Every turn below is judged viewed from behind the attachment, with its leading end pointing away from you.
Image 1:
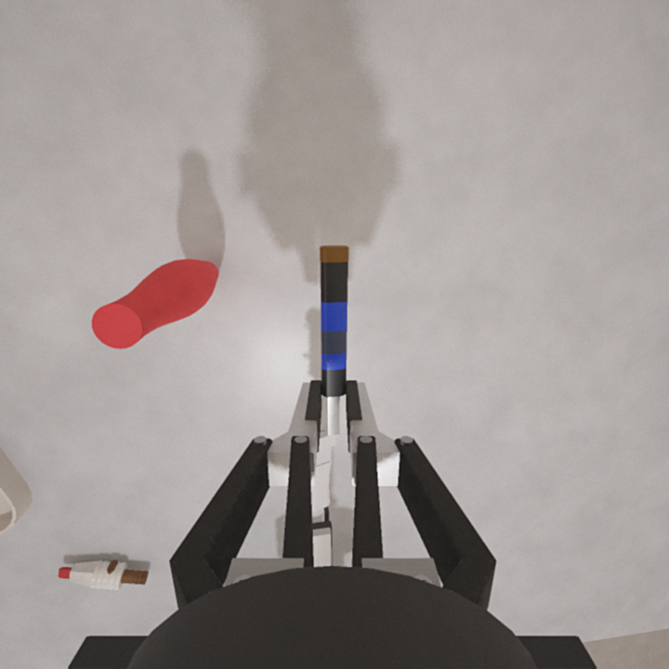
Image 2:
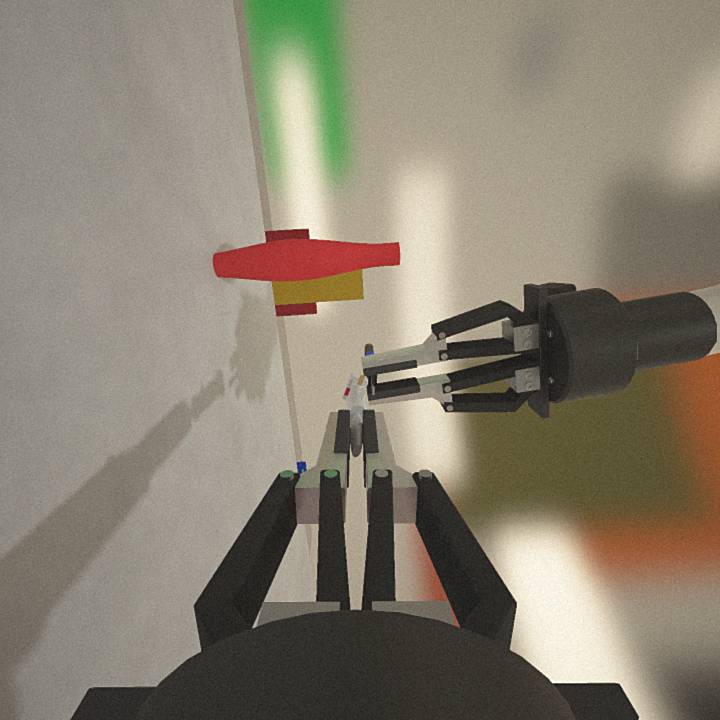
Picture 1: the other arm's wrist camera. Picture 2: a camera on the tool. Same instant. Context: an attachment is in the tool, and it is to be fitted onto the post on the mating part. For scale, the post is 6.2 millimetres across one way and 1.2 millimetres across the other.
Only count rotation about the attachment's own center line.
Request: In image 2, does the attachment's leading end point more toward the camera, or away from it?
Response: away
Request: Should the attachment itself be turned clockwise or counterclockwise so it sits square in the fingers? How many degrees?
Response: counterclockwise, 22°
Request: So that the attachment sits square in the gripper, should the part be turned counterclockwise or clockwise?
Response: counterclockwise
